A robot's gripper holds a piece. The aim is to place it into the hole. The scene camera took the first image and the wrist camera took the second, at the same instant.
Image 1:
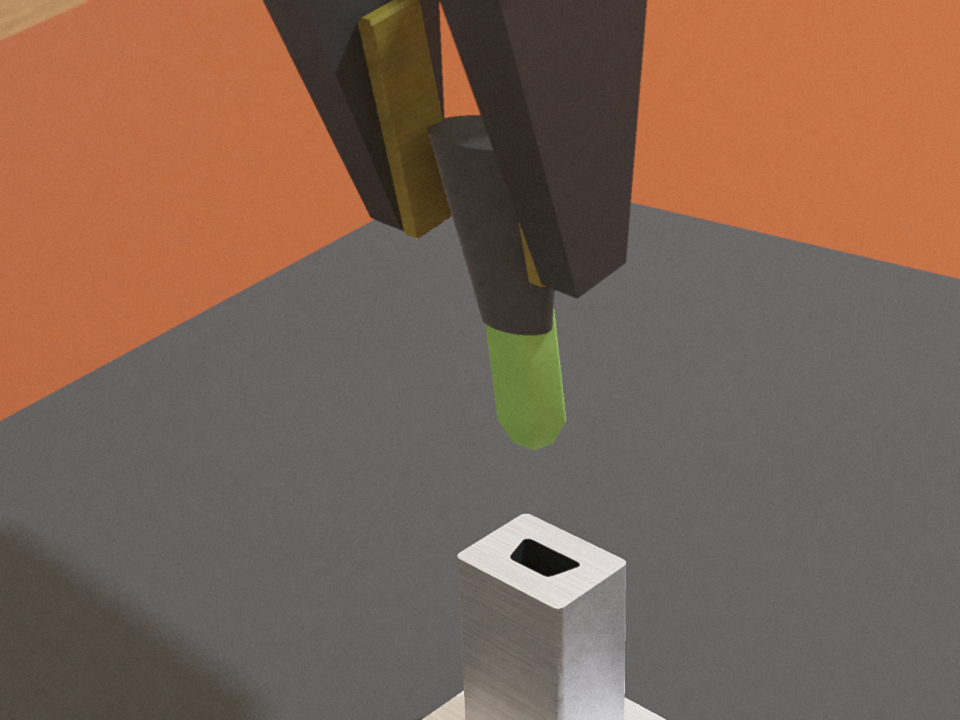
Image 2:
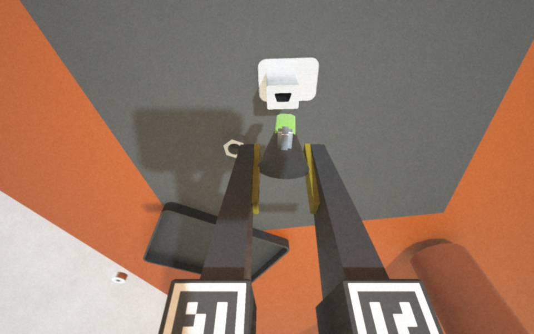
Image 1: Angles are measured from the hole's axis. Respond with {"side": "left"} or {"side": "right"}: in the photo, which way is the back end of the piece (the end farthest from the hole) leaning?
{"side": "left"}
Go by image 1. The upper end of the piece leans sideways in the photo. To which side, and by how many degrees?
Left, 5°
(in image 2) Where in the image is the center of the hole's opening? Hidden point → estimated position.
(282, 97)
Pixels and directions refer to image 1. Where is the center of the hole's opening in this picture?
(541, 559)
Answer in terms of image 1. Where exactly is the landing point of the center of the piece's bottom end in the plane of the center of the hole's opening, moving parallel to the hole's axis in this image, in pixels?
(533, 567)
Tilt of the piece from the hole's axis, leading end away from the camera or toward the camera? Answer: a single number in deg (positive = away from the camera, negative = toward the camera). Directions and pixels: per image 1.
-2
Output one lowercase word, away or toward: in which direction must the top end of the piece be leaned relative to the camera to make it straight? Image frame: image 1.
toward
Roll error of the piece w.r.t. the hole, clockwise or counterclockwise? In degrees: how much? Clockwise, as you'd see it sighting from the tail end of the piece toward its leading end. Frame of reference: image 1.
clockwise, 2°
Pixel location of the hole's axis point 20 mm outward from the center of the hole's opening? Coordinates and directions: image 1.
(538, 428)
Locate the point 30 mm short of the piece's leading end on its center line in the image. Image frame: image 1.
(504, 219)
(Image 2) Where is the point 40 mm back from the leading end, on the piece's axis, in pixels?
(283, 167)
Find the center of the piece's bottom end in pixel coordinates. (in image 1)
(530, 441)
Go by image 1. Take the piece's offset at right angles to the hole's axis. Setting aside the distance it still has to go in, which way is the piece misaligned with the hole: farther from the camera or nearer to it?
Nearer
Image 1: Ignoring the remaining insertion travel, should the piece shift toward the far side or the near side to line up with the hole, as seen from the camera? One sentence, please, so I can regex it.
It should shift toward the far side.
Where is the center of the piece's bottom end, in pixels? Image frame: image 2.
(285, 116)
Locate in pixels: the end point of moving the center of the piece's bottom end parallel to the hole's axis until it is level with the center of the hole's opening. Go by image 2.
(283, 101)
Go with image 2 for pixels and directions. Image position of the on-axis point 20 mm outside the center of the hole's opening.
(285, 113)
